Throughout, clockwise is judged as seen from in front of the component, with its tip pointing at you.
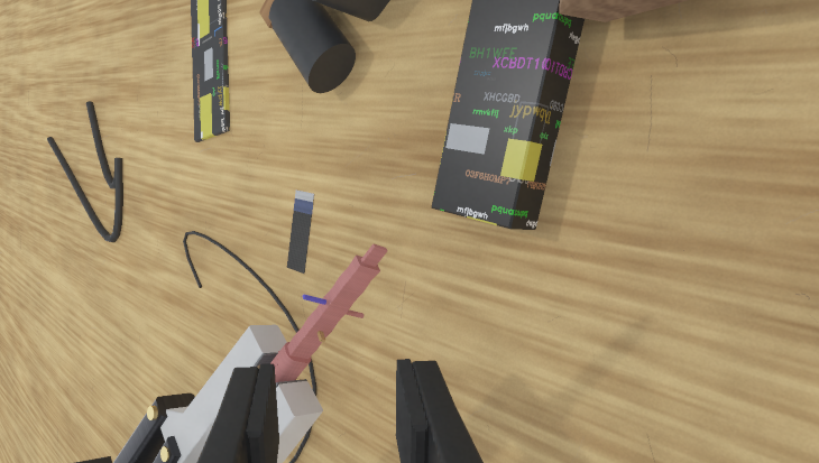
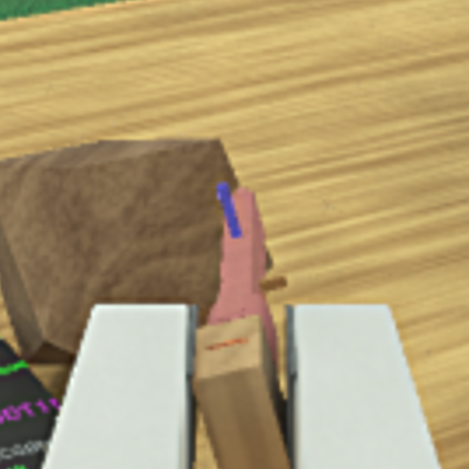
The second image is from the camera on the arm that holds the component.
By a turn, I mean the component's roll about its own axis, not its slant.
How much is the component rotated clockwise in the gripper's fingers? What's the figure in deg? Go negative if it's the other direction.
15

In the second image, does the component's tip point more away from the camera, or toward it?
Away
